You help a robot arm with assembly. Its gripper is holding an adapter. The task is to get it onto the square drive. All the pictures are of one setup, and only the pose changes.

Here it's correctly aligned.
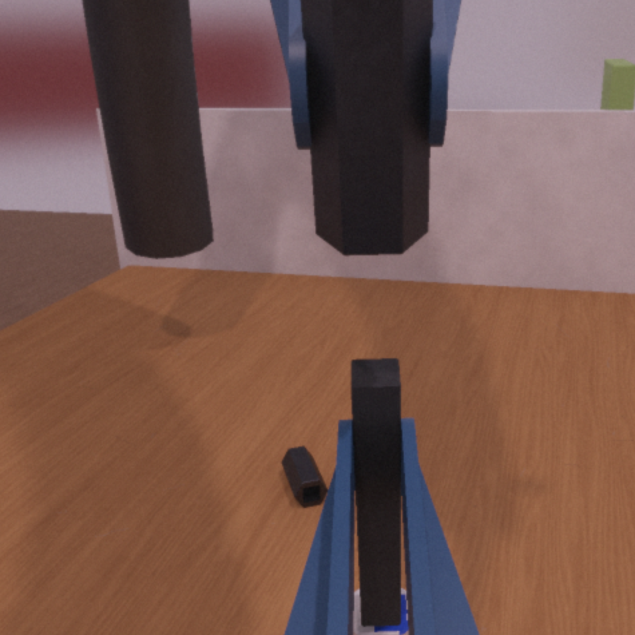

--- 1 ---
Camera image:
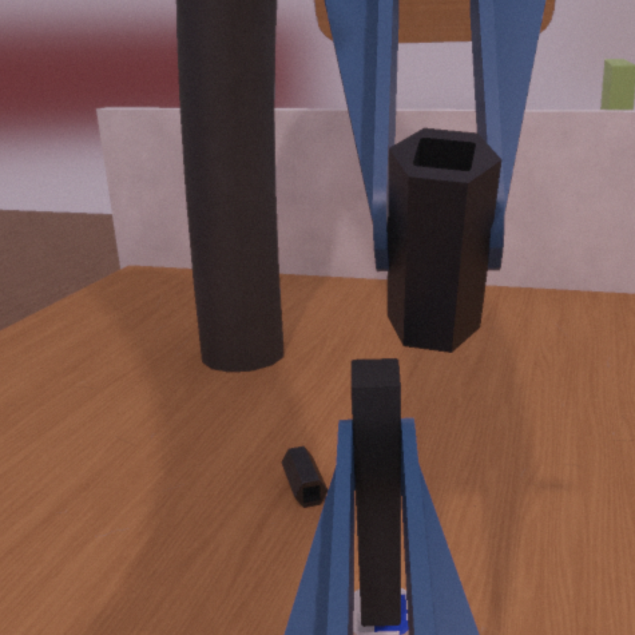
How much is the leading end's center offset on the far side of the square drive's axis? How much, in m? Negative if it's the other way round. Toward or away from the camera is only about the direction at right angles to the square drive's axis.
0.014
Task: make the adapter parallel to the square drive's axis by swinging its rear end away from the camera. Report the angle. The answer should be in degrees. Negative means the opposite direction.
11
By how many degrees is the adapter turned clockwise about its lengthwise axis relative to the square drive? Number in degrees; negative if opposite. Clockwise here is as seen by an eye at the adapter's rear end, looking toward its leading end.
12
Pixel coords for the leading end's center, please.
(433, 322)
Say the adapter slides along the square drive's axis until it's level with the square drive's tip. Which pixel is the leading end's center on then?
(432, 334)
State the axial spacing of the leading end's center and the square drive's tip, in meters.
0.003 m

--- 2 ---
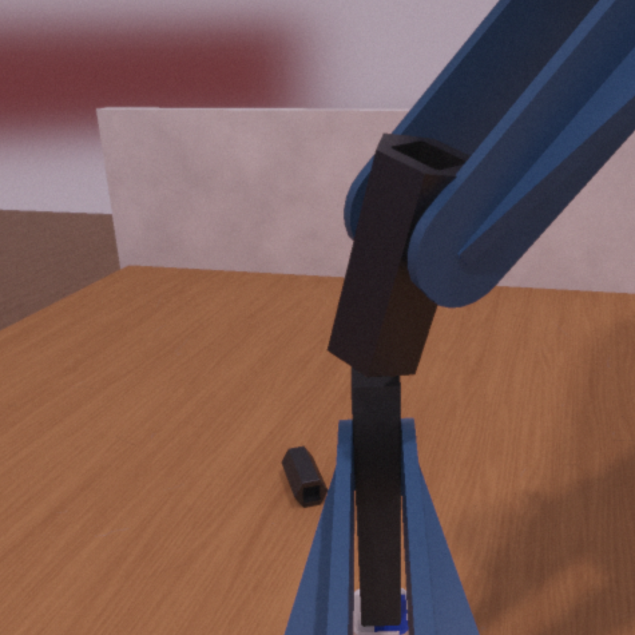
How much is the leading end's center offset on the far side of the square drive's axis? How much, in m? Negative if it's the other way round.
0.000
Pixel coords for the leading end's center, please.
(374, 350)
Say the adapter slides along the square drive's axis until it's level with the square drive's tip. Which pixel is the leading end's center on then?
(374, 372)
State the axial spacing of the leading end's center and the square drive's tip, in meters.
0.005 m
